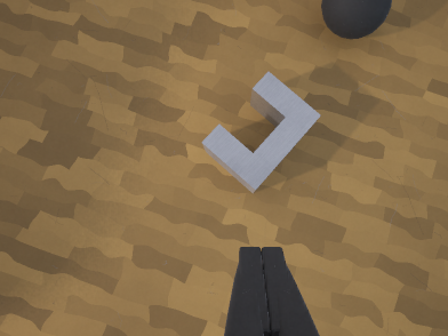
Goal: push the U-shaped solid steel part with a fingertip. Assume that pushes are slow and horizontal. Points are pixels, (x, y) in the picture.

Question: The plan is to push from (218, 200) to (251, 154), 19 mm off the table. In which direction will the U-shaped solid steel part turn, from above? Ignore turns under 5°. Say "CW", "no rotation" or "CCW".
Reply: no rotation
